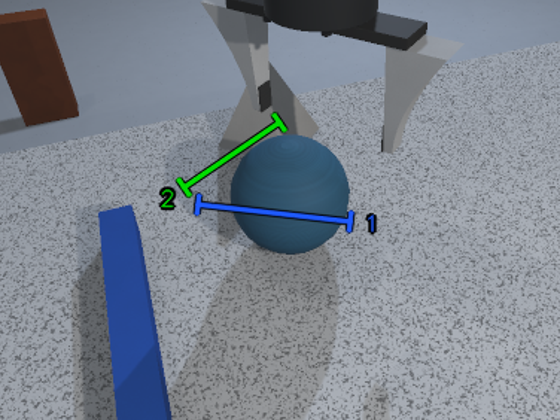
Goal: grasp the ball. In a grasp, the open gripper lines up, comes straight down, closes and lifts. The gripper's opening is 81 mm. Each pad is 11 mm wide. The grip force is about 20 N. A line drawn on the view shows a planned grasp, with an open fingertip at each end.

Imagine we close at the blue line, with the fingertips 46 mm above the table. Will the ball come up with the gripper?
No
